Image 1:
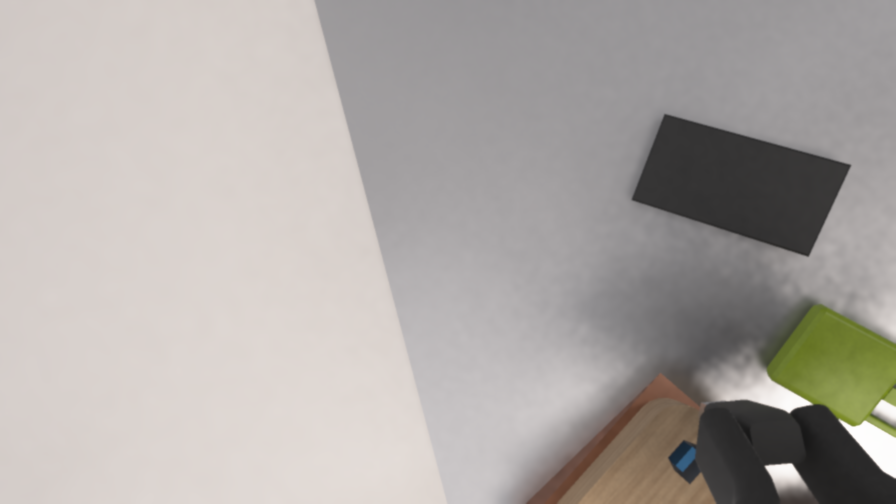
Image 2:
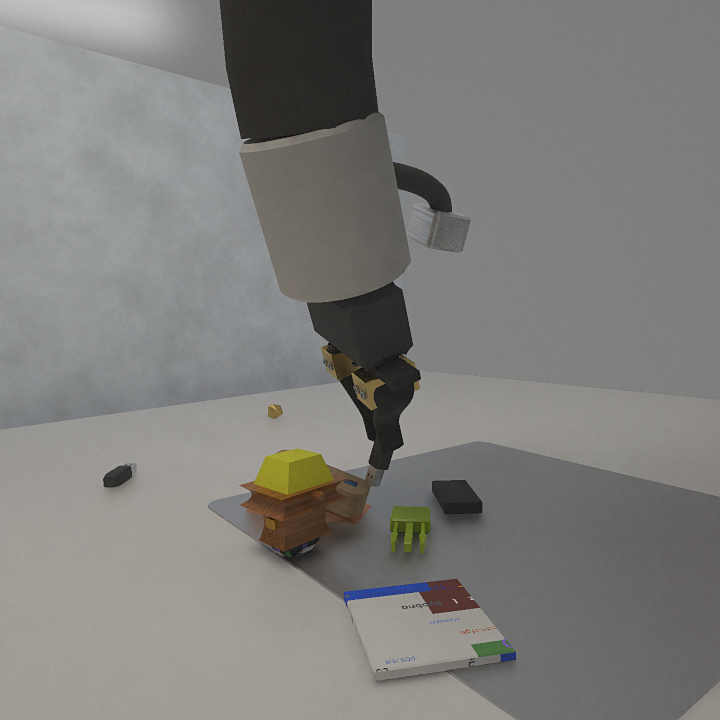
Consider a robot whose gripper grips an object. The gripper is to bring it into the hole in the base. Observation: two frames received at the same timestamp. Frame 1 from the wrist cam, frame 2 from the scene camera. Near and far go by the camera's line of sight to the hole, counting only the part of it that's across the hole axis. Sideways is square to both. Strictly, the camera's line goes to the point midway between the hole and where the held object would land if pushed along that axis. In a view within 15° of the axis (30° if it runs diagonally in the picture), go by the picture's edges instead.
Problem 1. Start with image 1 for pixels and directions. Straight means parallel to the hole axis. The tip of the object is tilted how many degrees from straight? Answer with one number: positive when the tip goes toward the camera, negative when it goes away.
-3.0°
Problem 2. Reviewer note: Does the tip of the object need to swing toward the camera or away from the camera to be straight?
The tip needs to swing 3.0° toward the camera.
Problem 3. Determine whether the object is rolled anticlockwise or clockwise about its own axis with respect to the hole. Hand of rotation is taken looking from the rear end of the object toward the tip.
Clockwise
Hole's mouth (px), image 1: (688, 460)
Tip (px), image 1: (715, 416)
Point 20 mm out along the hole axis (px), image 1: (717, 481)
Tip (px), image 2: (372, 484)
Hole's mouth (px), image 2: (351, 482)
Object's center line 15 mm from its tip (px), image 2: (379, 461)
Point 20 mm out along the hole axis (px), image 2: (360, 453)
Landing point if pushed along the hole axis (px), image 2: (371, 488)
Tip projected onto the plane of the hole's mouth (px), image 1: (711, 414)
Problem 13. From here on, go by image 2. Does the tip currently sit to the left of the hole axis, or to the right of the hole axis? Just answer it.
Right
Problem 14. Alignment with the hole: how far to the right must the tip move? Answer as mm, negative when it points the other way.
-12.8
